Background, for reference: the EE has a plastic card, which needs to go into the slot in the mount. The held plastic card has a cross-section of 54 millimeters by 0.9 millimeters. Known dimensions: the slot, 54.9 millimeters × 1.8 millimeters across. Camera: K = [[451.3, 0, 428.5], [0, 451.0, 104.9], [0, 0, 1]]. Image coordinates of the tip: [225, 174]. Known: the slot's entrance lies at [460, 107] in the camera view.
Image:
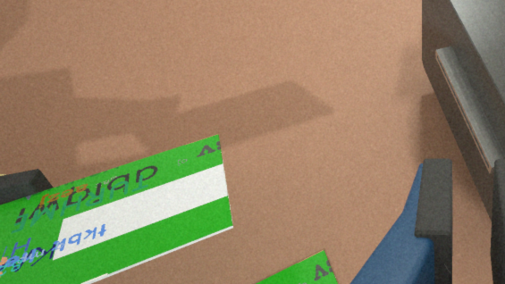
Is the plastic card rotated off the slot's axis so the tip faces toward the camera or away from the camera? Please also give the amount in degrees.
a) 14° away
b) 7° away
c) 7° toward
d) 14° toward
b
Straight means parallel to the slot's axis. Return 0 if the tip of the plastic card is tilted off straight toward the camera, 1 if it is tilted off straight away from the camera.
1
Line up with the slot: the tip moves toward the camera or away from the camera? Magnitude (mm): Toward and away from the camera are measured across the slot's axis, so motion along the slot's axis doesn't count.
Toward, 3 mm
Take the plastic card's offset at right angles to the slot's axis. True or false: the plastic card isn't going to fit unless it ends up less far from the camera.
True
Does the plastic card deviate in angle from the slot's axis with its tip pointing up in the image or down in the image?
Up
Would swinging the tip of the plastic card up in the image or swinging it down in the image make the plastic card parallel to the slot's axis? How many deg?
Down, 4°
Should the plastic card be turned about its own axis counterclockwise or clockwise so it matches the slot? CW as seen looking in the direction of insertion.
Clockwise
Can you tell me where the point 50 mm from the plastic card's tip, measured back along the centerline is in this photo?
[65, 231]
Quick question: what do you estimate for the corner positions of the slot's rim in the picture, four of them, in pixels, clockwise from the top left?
[437, 56], [488, 164], [487, 166], [437, 59]
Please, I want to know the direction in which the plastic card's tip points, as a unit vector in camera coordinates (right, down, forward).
[0.89, -0.32, 0.31]
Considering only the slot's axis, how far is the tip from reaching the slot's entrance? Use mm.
90 mm
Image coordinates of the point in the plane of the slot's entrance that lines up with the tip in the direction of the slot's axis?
[459, 109]
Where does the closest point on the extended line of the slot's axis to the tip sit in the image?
[222, 174]
